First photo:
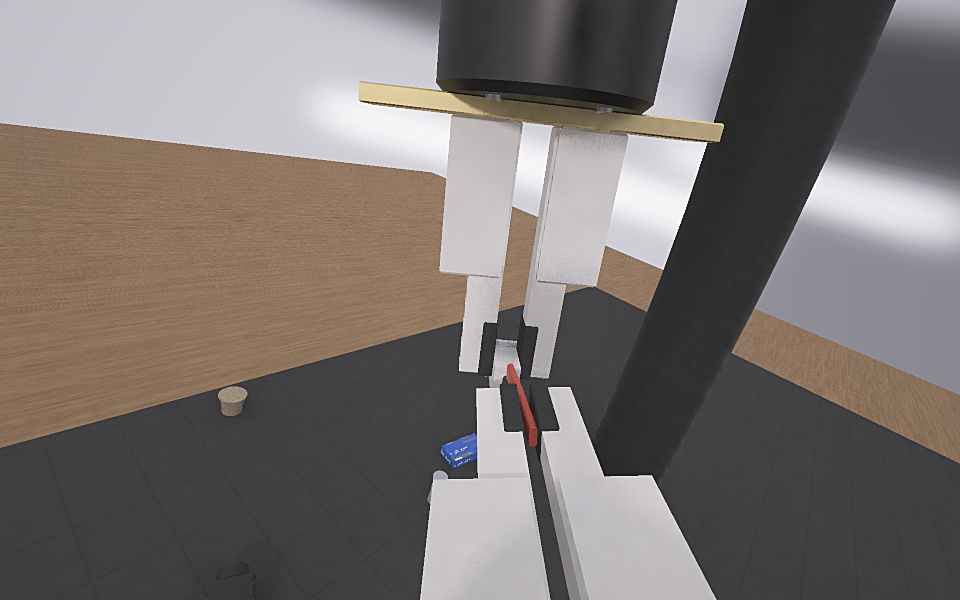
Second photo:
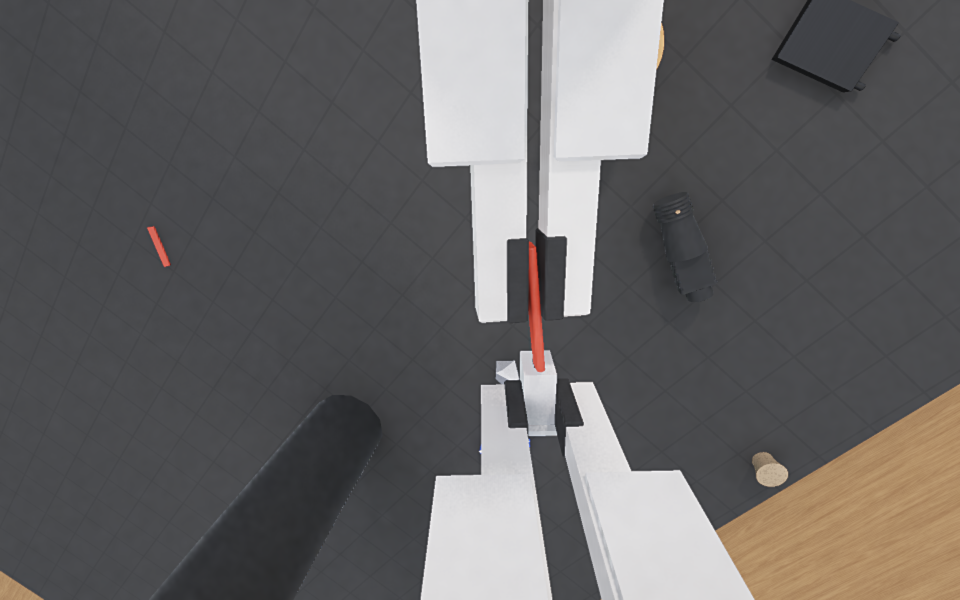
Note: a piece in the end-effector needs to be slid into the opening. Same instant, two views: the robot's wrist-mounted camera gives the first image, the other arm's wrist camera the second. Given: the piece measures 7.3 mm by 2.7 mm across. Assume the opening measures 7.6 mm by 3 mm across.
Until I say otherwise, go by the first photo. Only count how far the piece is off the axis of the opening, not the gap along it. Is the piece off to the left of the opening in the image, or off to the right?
It's off to the right.

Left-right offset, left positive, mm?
-2.5 mm

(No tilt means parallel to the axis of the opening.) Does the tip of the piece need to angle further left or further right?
Further right

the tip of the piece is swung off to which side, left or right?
left

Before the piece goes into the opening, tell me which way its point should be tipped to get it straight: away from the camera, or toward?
Away

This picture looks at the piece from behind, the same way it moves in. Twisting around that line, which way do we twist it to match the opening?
Clockwise.

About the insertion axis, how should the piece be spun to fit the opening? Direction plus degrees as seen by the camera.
CW 6°

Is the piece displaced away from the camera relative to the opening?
No

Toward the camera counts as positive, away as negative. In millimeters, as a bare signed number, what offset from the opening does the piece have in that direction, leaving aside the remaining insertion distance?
7.1

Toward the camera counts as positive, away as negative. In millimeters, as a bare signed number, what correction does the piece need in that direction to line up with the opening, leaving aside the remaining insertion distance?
-7.1
